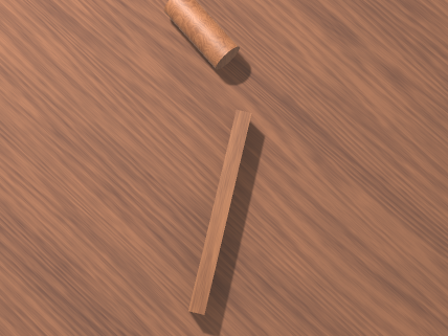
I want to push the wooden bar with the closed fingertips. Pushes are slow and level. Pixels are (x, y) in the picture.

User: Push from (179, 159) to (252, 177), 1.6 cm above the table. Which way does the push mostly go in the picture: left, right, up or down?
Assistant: right

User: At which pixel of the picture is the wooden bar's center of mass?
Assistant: (220, 211)

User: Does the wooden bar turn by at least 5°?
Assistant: Yes.
